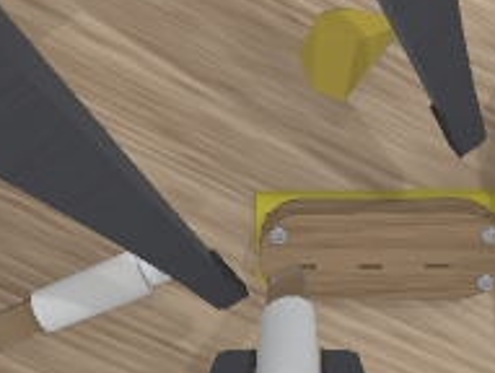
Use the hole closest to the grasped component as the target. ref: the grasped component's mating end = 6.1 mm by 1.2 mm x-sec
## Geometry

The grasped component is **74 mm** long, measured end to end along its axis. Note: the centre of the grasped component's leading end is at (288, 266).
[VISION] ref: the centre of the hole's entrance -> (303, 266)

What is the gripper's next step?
Swing the grasped component's back end 3 degrees away from the camera, pivoting on its tip. Twist it 22 degrees clockwise, as seen from its back end. Shift the grasped component 4.0 mm right and 4.1 mm away from the camera. Then push it straight in.
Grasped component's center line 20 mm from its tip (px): (287, 302)
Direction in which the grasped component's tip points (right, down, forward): [-0.01, -0.35, 0.94]
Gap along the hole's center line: 8.1 mm
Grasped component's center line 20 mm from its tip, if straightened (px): (287, 306)
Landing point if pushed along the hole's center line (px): (288, 252)
